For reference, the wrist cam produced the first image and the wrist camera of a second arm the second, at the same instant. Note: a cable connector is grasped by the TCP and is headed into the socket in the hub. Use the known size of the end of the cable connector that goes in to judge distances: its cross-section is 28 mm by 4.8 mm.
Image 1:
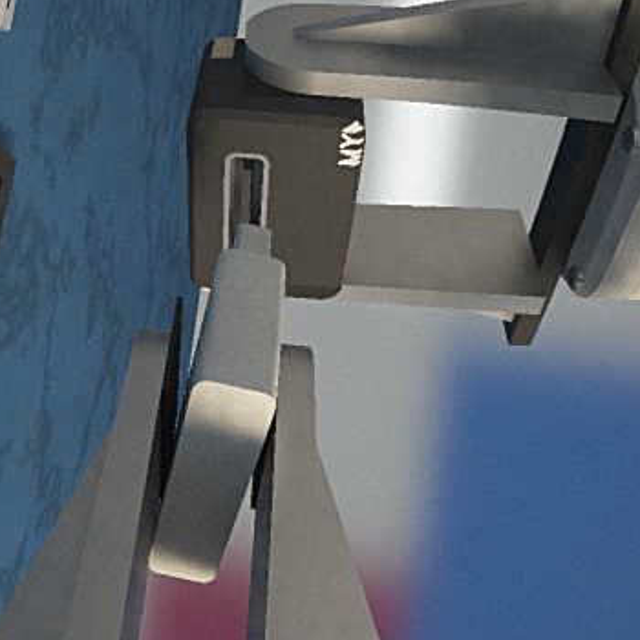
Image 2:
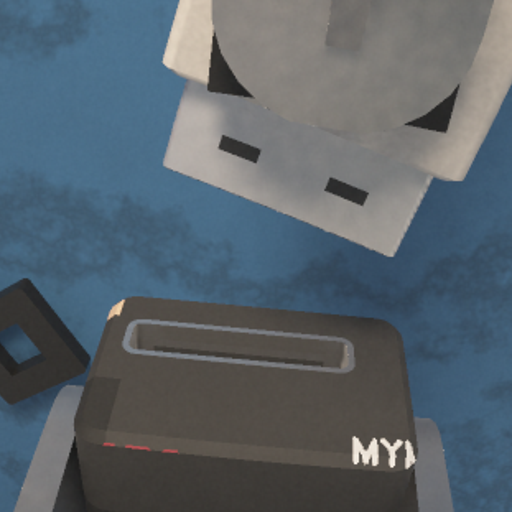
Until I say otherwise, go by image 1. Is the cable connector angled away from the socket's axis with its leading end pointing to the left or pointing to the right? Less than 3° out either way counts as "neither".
neither

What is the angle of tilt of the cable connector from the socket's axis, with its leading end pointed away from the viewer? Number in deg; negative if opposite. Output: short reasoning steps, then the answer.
If it were straight, the cable connector would be seen about 48° from end-on
It's seen about 35° from end-on
Its tail end leans 48 - 35 = 13° toward the viewer, so its leading end points away from the viewer
Answer: 13

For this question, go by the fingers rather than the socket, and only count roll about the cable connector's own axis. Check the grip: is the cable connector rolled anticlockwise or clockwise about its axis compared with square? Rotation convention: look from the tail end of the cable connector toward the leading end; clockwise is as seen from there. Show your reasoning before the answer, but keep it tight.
Across its leading end, its midline runs from (218, 300) to (250, 308)
Square in the fingers, that would run from (218, 302) to (250, 306)
So it's rolled about 7° clockwise
Answer: clockwise

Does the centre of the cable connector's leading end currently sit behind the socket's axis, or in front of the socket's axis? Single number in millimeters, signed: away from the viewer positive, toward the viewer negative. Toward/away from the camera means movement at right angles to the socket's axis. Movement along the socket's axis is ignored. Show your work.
Image 1: leading end at (234, 304), socket at (244, 224)
Image 2: leading end at (280, 203), socket at (239, 345)
Let g be the gap along the axis, d the offset away from image 1's camera, and s the offset to the right in image 1
s ≈ -0.1 mm
In image 1 it looks 12.0 mm out along the axis: 0.67 g + 0.74 d = 12.0
In image 2 it looks 3.5 mm across the axis (right is positive): -1.0 d - 0.08 s = 3.5
Solving: g = 21.8 mm, d = -3.5 mm
Answer: -3.5

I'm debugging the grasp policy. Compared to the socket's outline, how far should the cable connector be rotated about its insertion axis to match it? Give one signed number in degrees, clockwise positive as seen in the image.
-10°
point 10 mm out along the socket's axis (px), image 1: (239, 265)
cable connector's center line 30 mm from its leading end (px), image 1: (212, 446)
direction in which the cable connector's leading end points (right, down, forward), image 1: [0.10, -0.51, 0.85]
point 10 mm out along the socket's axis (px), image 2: (244, 283)
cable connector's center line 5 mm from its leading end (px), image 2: (295, 165)
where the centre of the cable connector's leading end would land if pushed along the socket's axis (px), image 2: (265, 348)
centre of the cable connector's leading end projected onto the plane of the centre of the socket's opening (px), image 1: (245, 208)
